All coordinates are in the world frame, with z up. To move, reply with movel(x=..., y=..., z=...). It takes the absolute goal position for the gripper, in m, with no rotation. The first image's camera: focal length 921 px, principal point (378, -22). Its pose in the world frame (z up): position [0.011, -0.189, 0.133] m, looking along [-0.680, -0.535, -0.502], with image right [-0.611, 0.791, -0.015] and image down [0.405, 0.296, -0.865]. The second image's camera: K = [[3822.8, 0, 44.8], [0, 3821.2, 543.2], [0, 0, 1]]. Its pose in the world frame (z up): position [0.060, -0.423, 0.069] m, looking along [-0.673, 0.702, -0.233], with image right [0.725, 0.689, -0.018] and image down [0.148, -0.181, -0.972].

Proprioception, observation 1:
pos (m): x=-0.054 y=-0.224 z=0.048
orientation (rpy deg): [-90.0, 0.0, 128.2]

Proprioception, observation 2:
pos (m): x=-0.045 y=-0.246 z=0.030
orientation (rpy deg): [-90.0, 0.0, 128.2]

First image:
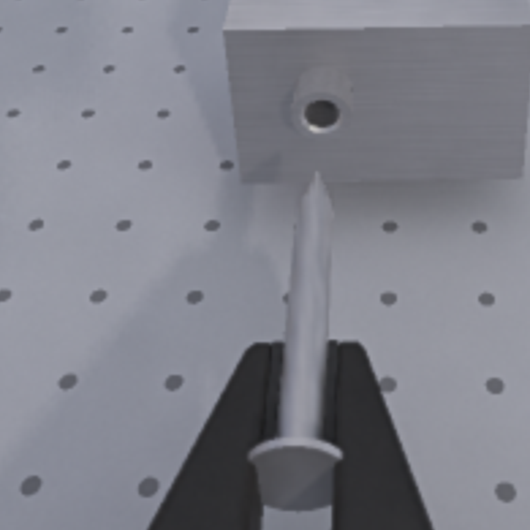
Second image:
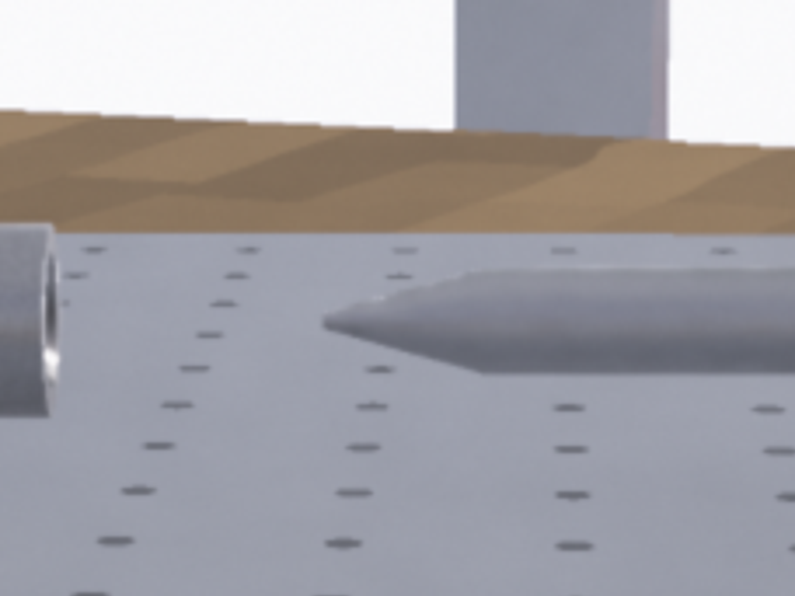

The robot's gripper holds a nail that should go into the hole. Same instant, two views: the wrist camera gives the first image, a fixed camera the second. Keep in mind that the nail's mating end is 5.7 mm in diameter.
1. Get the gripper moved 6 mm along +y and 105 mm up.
movel(x=-0.045, y=-0.240, z=0.135)
